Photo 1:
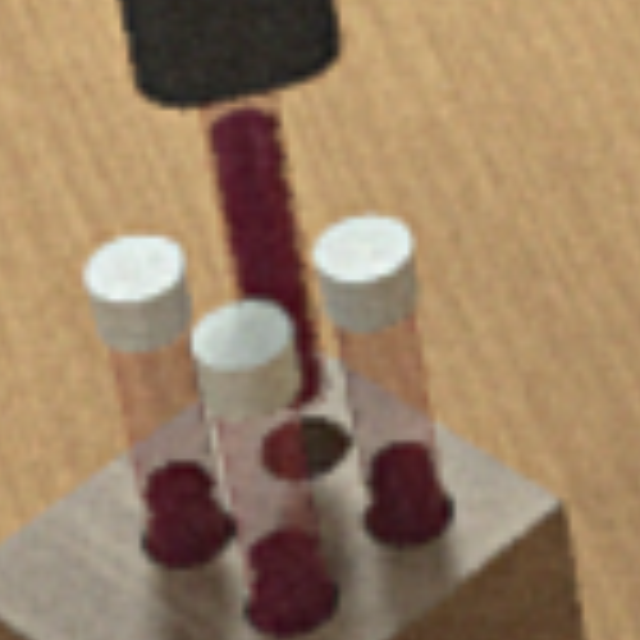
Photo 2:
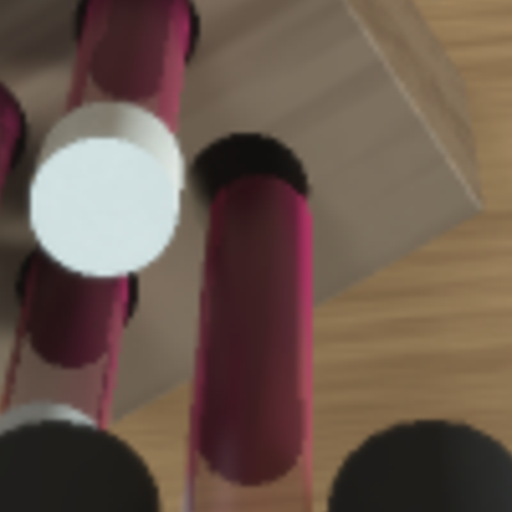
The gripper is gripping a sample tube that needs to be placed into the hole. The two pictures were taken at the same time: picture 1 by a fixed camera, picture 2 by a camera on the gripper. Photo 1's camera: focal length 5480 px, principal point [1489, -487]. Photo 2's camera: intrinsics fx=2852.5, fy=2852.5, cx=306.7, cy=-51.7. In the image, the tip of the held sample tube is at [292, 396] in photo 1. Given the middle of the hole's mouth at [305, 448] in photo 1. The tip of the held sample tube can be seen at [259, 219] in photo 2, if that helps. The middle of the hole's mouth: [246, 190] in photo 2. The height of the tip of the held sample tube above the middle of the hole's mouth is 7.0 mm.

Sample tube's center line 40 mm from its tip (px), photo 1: [240, 117]
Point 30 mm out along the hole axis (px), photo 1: [267, 244]
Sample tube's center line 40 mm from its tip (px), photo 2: [250, 449]
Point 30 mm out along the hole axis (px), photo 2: [238, 345]
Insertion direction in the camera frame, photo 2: [0.00, -0.29, 0.96]
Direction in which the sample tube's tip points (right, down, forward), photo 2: [0.00, -0.29, 0.96]
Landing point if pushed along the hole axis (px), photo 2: [261, 187]
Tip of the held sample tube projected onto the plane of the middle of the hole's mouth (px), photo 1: [300, 442]

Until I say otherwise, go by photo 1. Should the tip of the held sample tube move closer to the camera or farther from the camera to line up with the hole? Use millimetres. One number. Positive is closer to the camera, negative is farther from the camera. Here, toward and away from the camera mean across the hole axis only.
1.1

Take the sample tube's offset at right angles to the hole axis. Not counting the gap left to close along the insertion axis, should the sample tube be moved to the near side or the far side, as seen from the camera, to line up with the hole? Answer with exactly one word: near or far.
near

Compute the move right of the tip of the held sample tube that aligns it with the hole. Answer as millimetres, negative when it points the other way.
0.3
